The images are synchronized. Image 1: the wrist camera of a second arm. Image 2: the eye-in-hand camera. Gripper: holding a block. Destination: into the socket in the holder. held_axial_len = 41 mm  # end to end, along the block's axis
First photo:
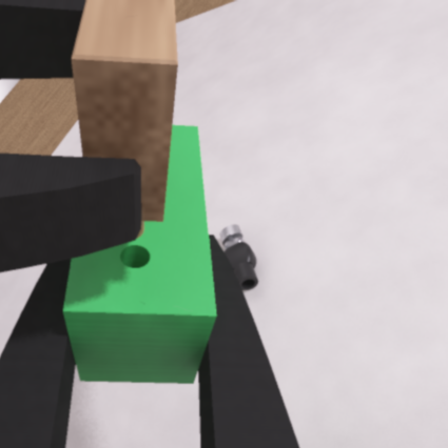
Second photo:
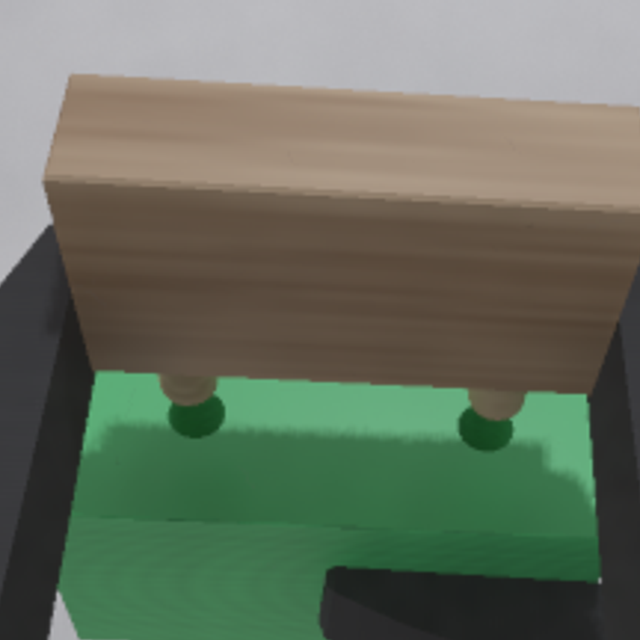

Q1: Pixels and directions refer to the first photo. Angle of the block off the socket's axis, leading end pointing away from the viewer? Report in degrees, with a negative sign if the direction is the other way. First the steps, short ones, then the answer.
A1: Leading end at [131, 176]
30 mm back along its center line: [132, 50]
If it were straight, that would be at [133, 50]
The difference has a component of 0.0 px away from the viewer
At about 2.55 px/mm, that's 0.0 / 2.55 = 0.0 mm
Its rear end leans asin(0.0 / 30) = 0° that way
So: 0
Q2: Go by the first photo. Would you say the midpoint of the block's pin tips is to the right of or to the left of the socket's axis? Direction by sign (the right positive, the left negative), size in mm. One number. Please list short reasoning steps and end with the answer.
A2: Leading end at [131, 176], socket at [137, 203]
Gap along the axis ≈ 9.0 mm
Pushed straight in, it lands at [131, 202]
Its miss has a component of 5.9 px to the left
Scale that way ≈ 3.78 px/mm
Offset = 5.9 / 3.78 = 1.6 mm
So: -1.6
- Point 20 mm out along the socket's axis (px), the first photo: [139, 137]
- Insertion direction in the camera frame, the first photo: [-0.06, 0.59, 0.81]
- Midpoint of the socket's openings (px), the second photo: [341, 420]
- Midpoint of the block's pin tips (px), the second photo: [343, 391]
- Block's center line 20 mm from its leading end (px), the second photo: [348, 286]
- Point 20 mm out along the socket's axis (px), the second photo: [346, 325]
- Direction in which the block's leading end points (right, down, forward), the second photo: [-0.06, 0.58, 0.82]
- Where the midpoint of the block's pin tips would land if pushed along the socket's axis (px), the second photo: [341, 431]
